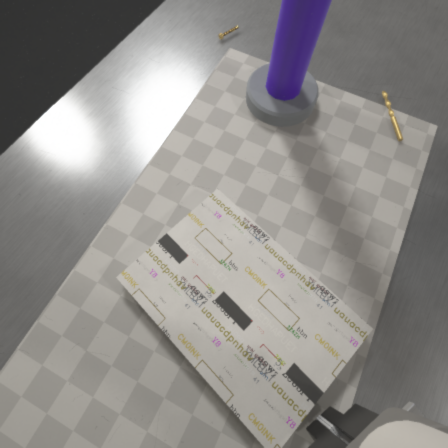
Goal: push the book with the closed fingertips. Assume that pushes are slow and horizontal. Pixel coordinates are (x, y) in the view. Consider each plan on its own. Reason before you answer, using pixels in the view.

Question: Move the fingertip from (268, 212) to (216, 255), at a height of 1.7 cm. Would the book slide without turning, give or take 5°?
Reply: Center of mass: (240, 303)
Looking along the push, its line passes 5.0 cm right of the center of mass.
Pushing on the right turns it counterclockwise.
Answer: No

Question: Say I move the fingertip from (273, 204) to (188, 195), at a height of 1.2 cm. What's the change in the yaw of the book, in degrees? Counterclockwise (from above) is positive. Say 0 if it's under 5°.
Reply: Center of mass: (240, 303)
Looking along the push, its line passes 10.7 cm right of the center of mass.
Pushing on the right turns it counterclockwise.
Answer: 16

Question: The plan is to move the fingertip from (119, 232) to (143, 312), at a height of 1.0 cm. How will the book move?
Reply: Center of mass: (240, 303)
Looking along the push, its line passes 8.7 cm right of the center of mass.
Pushing on the right turns it counterclockwise.
Answer: It slides, and turns counterclockwise by about 15° (seen from above).
